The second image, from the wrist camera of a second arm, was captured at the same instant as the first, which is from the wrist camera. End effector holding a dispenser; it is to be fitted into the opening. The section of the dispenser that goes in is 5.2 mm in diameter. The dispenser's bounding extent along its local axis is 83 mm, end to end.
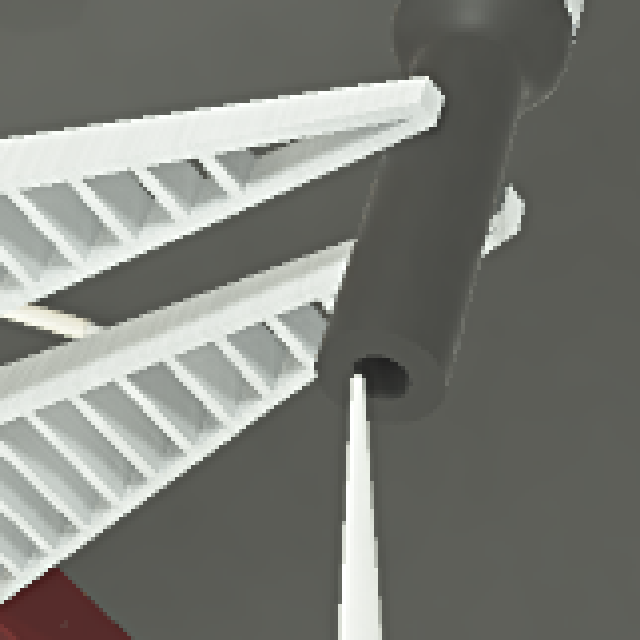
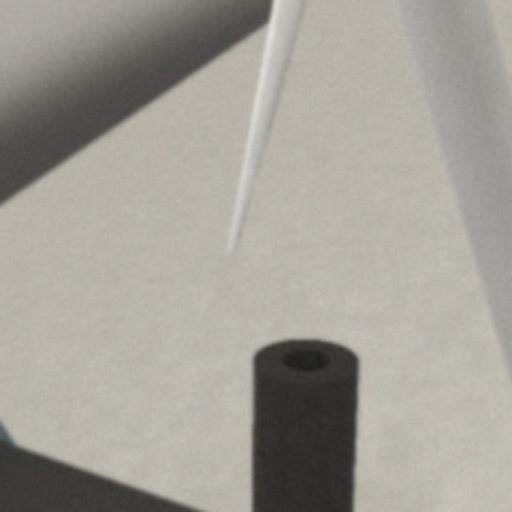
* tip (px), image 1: [357, 378]
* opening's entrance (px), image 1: [380, 377]
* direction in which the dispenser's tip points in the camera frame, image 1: [0.00, -0.80, 0.60]
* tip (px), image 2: [232, 251]
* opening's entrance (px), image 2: [306, 360]
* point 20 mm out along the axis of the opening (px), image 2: [309, 201]
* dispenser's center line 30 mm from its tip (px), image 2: [288, 11]
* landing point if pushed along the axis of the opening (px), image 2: [232, 335]
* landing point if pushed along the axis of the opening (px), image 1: [384, 291]
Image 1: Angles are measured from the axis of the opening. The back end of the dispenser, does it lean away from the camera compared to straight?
Yes
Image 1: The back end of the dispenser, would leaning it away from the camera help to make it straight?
No
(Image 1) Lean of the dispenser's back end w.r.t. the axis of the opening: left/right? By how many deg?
right, 14 deg
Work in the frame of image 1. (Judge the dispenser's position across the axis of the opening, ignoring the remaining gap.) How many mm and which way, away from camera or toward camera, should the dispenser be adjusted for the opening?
11.5 mm away from the camera.
